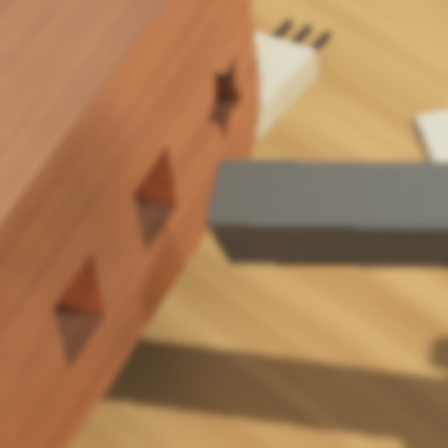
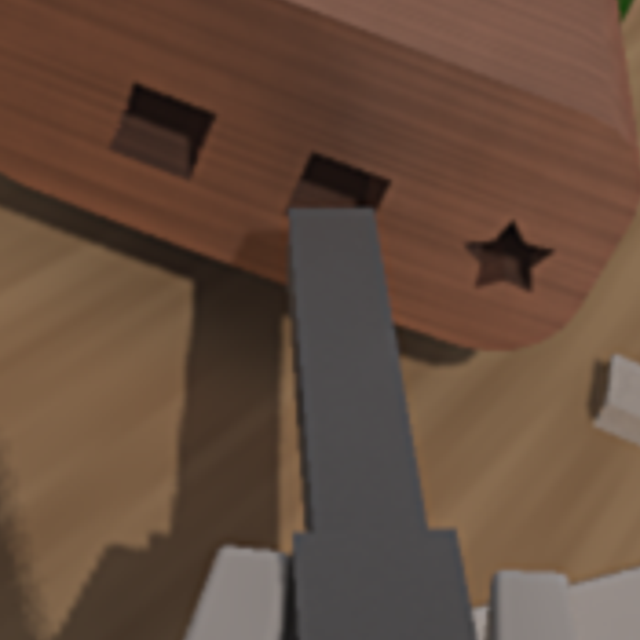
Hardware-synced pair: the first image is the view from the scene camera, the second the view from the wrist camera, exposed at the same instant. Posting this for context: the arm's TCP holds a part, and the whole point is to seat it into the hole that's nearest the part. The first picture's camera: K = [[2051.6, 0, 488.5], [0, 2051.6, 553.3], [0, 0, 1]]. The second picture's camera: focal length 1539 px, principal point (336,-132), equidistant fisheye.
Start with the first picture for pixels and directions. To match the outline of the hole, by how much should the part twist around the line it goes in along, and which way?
Clockwise, 19°.
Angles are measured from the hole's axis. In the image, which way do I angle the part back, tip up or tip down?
Tip up
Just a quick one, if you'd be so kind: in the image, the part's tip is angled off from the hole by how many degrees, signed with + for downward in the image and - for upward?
+10°
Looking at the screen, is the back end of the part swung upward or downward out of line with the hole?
upward
